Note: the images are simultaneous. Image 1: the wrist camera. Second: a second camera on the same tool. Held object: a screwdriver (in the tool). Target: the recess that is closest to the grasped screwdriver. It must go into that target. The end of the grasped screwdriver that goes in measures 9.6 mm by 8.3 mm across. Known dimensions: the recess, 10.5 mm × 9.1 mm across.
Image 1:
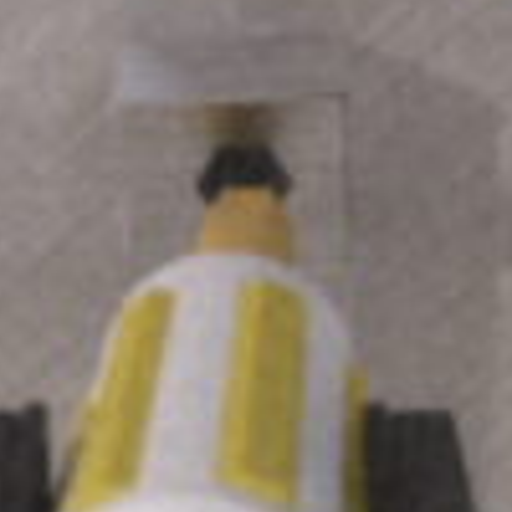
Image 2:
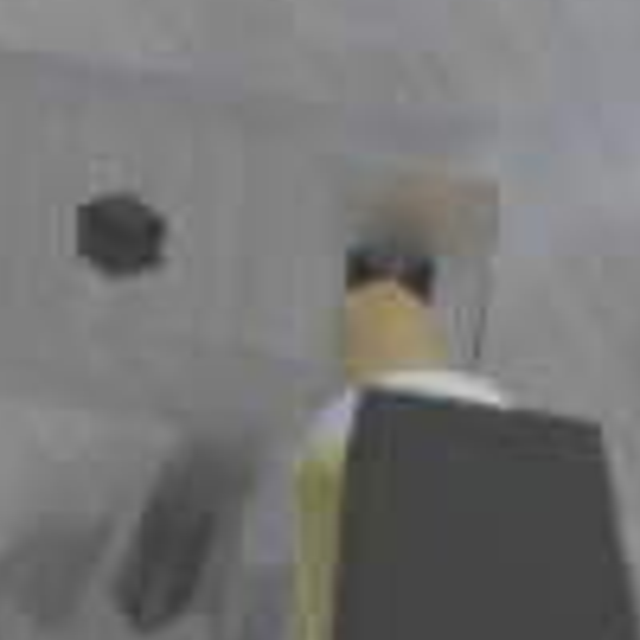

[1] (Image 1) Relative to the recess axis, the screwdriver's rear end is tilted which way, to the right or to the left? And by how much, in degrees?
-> Left, 4°
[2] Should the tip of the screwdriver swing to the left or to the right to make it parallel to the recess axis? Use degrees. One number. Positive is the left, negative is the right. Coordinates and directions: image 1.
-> 4
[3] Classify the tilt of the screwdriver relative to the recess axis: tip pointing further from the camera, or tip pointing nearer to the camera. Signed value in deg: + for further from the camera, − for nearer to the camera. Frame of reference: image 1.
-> 11
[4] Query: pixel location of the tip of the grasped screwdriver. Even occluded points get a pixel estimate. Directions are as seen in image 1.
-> [247, 226]
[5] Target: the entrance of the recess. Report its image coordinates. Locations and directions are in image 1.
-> [244, 184]
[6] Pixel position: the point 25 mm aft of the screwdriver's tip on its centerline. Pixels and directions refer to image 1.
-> [234, 325]
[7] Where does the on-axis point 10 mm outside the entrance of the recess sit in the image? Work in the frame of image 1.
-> [246, 234]
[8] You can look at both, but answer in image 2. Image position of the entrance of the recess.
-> [388, 280]
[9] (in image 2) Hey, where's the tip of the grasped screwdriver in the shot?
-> [380, 319]
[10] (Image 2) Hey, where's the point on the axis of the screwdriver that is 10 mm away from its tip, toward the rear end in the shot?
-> [390, 363]
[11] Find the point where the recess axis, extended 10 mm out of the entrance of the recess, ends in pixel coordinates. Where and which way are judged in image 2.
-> [378, 324]
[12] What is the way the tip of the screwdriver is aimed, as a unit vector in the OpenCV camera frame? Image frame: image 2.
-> [-0.12, -0.32, 0.94]
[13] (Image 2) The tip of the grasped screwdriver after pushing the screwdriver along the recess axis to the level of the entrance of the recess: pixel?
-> [389, 282]
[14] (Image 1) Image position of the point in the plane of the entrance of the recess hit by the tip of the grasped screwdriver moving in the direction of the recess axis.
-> [245, 183]
